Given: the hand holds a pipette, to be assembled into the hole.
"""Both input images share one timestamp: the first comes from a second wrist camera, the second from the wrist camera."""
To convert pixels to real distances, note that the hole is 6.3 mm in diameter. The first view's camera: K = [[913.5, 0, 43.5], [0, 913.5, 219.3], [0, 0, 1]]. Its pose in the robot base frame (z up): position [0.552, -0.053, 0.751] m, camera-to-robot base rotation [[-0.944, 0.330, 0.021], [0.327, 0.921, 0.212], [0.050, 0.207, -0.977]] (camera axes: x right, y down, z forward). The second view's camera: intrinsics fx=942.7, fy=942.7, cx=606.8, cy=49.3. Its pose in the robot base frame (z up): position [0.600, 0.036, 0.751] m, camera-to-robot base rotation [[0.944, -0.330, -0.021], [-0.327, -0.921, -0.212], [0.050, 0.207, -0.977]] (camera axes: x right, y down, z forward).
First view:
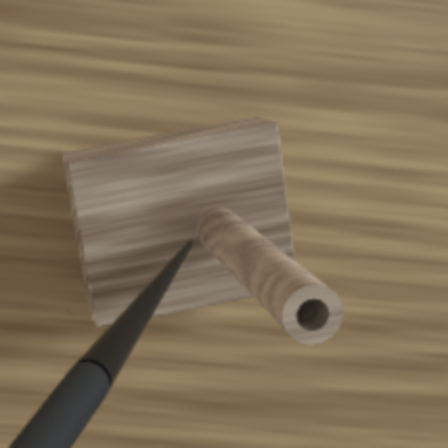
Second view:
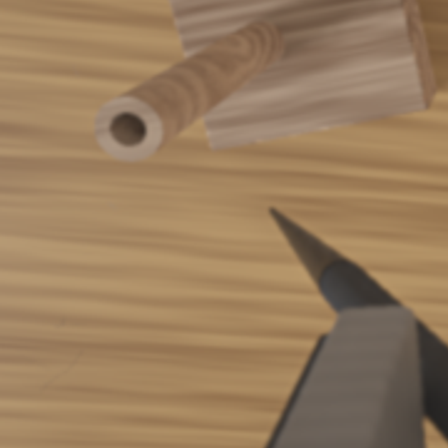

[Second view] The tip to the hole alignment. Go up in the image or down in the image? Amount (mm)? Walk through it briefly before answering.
Tip at [271, 210], hole at [128, 129]
Gap along the axis ≈ 1.8 mm
Pushed straight in, it lands at [274, 206]
Its miss has a component of 79.6 px down in the image
Scale that way ≈ 5.48 px/mm
Offset = 79.6 / 5.48 = 14.5 mm
Answer: up, 14.5 mm

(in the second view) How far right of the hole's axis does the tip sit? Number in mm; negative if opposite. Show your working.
Tip at [271, 210], hole at [128, 129]
Gap along the axis ≈ 1.8 mm
Pushed straight in, it lands at [274, 206]
Its miss has a component of 139.1 px right
Scale that way ≈ 5.84 px/mm
Offset = 139.1 / 5.84 = 23.8 mm
Answer: 23.8

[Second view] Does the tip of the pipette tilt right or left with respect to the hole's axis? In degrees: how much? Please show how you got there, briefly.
Tip at [271, 210]
50 mm back along its center line: [340, 280]
If it were straight, that would be at [150, 362]
The difference has a component of 179.3 px right
At about 8.08 px/mm, that's 179.3 / 8.08 = 22.2 mm
Its tail end leans asin(22.2 / 50) = 26° that way, so its tip points left
Answer: left, 26°

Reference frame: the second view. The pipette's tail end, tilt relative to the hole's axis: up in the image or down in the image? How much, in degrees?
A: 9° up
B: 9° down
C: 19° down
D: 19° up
A

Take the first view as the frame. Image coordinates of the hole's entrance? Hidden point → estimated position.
[312, 314]

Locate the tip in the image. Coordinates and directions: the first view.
[190, 242]

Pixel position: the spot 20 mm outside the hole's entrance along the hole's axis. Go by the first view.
[353, 352]

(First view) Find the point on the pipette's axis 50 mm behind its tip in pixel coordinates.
[92, 376]

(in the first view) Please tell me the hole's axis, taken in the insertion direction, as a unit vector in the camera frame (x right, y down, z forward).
[-0.05, -0.21, 0.98]

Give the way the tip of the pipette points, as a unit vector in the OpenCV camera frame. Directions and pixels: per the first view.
[0.40, -0.33, 0.85]

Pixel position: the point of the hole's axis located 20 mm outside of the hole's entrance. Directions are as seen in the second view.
[69, 167]

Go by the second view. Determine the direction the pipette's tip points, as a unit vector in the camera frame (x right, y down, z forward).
[-0.49, -0.03, 0.87]

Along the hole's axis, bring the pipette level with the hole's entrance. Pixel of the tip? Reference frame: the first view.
[188, 240]

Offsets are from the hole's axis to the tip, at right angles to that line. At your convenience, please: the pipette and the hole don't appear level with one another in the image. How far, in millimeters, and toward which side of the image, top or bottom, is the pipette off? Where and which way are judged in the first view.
Toward the top, 14.5 mm

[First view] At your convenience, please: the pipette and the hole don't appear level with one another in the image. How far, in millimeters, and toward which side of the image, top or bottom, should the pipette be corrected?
Toward the bottom, 14.5 mm
